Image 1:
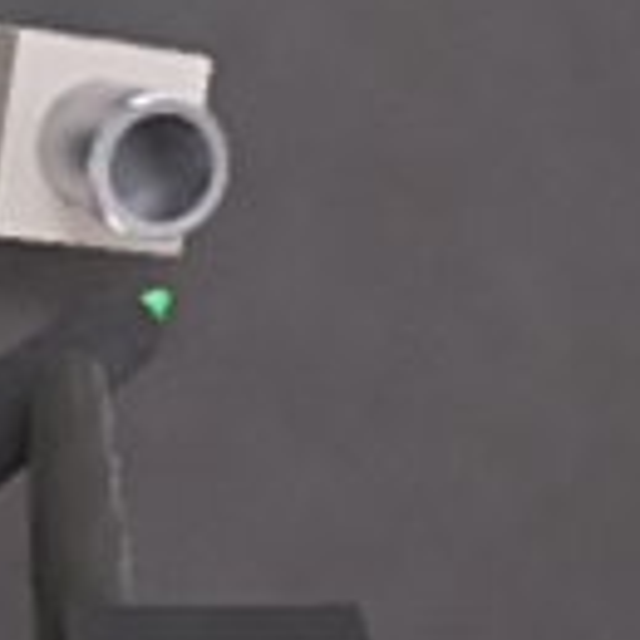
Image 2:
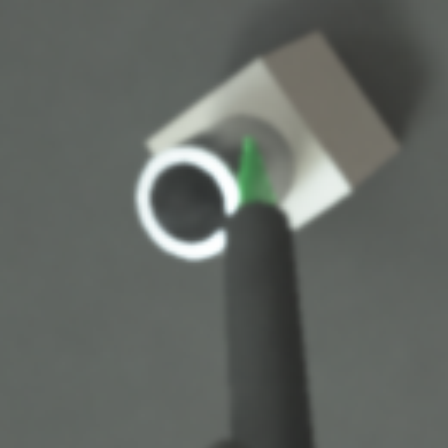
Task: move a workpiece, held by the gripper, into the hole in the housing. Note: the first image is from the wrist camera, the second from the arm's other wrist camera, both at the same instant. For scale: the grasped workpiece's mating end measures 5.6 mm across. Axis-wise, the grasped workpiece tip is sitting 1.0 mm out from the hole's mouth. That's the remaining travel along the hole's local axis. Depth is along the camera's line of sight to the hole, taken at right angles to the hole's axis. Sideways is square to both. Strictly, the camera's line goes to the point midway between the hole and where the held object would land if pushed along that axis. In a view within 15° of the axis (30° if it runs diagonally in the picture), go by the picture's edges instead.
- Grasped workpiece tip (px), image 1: (161, 298)
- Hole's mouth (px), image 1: (161, 168)
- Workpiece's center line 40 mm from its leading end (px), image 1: (42, 386)
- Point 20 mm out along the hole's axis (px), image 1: (236, 195)
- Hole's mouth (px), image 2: (187, 203)
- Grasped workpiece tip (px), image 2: (250, 140)
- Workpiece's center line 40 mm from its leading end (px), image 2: (268, 381)
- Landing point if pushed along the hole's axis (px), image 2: (253, 138)
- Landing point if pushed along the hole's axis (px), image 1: (157, 296)
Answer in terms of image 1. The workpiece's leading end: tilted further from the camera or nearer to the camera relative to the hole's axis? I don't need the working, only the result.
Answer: Further
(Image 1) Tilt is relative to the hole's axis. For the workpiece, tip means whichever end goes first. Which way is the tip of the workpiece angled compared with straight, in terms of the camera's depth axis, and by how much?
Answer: Away from the camera, 30°
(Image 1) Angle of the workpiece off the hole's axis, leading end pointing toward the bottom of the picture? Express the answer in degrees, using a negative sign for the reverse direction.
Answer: -13
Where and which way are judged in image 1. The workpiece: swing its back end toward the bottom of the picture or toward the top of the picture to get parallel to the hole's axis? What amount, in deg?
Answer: Up, 13 degrees
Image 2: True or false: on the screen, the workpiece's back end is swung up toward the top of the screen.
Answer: False
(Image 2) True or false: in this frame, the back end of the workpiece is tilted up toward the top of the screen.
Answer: False
